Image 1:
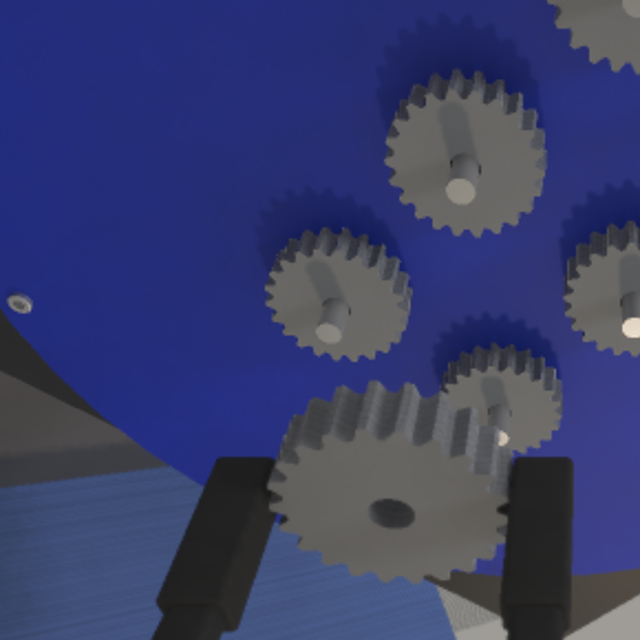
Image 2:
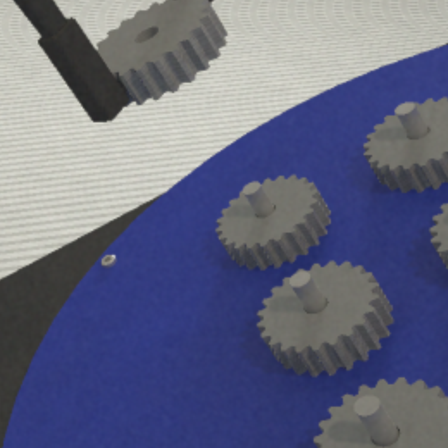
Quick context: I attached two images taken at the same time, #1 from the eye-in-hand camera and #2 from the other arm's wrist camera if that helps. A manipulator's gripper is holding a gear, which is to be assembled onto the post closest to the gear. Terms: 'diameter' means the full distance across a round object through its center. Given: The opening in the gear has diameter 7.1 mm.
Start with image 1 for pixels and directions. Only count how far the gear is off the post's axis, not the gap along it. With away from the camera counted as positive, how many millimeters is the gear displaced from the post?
2 mm
